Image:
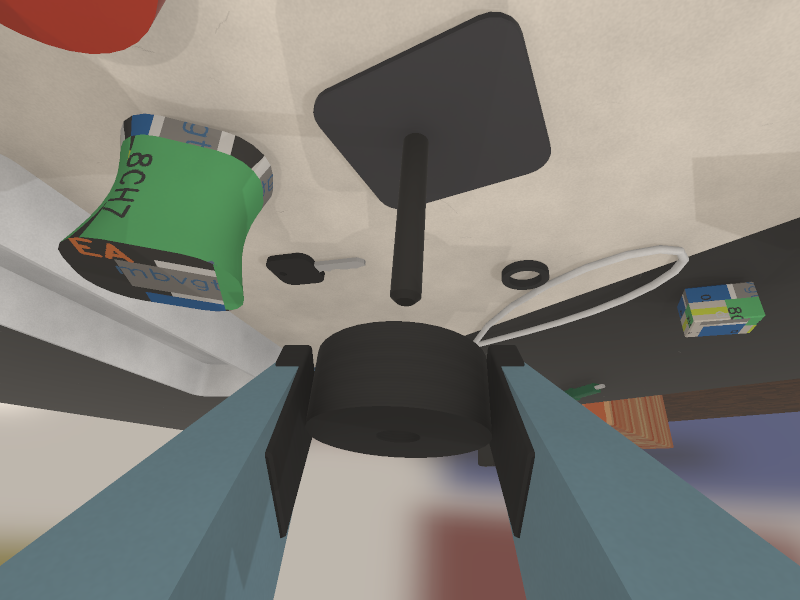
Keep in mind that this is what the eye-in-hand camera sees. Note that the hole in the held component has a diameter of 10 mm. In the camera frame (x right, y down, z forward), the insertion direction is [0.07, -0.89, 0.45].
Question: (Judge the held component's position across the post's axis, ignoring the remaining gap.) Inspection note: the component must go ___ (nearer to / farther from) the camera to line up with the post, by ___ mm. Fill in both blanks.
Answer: Nearer to, 3.2 mm
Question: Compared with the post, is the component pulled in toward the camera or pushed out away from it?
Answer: Pushed out
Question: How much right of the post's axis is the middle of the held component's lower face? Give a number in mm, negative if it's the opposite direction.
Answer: 0.2
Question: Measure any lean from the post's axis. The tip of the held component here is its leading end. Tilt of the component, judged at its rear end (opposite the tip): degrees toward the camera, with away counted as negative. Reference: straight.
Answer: 6.7°
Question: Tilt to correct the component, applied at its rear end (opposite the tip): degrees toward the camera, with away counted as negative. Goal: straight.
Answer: -6.7°
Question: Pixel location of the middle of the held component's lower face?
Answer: (401, 362)
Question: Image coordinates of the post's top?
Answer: (405, 302)
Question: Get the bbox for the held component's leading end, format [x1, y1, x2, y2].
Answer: [318, 320, 486, 392]
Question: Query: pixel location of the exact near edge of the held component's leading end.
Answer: (404, 320)
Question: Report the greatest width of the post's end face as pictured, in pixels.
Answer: 19 px
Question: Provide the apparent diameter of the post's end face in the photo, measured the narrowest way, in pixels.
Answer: 9 px
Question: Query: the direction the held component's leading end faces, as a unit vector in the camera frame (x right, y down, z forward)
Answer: [0.05, -0.84, 0.55]
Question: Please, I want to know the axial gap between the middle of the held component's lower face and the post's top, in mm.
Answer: 14.9 mm
